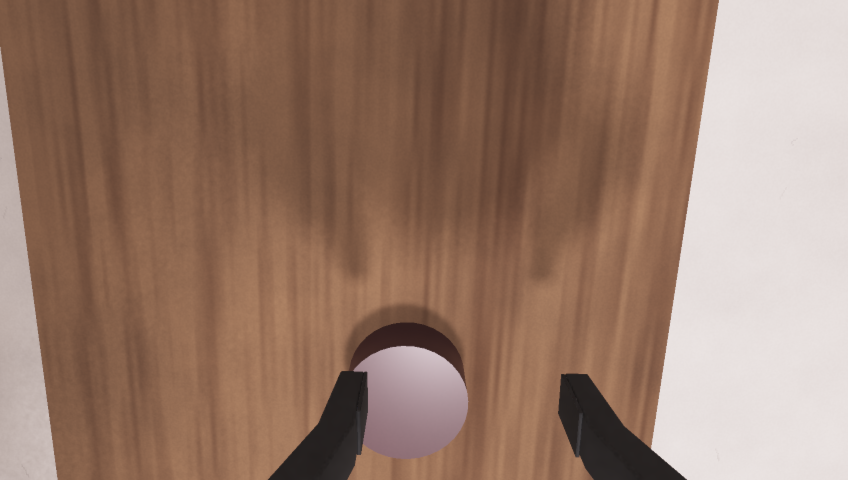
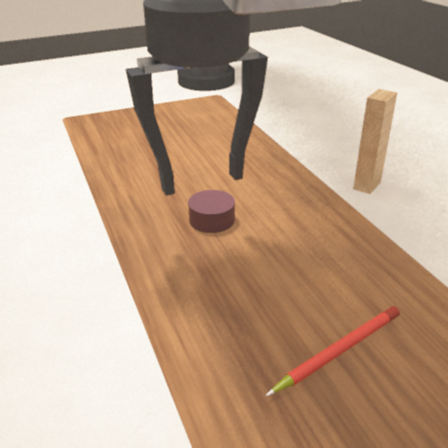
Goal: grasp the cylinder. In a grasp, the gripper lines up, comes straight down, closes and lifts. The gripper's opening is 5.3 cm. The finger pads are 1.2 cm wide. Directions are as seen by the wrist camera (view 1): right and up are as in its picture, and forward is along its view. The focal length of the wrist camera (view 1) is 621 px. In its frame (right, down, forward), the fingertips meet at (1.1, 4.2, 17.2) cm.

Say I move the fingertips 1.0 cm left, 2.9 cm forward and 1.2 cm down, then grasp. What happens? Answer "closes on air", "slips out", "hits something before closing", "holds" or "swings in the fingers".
closes on air

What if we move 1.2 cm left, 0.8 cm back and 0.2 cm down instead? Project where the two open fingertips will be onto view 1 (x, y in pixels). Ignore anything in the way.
(317, 407) and (519, 409)

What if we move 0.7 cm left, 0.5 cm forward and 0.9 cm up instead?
(343, 356) and (529, 358)

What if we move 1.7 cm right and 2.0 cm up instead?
(430, 320) and (621, 323)

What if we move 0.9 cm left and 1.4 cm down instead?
(334, 444) and (526, 446)

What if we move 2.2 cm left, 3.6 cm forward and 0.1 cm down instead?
(312, 368) and (470, 370)

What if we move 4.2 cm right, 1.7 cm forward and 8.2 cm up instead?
(512, 107) and (686, 109)

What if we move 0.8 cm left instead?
(339, 391) and (531, 393)
